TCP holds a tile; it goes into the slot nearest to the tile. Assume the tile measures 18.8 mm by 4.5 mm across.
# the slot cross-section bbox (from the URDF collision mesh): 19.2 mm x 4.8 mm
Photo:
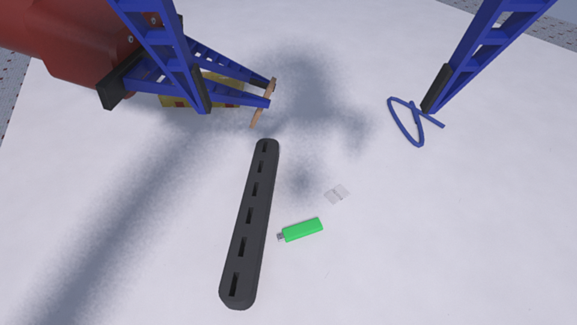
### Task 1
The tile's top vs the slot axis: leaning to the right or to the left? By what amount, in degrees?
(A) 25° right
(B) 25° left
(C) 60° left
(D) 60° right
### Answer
A
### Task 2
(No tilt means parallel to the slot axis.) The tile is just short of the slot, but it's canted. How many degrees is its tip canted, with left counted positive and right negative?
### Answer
+25°
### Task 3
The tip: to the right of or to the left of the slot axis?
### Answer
left
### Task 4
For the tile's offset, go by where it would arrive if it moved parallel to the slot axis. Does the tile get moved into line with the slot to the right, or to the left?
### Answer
right
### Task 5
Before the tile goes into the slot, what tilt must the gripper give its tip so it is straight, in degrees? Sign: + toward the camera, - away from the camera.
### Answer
+7°
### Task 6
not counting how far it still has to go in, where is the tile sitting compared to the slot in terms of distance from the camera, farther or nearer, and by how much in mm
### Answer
farther, 3.7 mm
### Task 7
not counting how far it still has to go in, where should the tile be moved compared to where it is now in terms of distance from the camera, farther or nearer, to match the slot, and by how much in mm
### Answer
nearer, 3.7 mm
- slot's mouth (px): [260, 166]
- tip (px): [253, 122]
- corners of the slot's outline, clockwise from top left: [259, 159], [263, 160], [261, 172], [257, 172]
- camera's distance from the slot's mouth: 29.7 cm
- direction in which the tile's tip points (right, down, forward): [-0.43, 0.56, 0.71]
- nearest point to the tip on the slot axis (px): [255, 124]
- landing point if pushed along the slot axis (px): [258, 164]
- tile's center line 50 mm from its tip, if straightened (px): [247, 76]
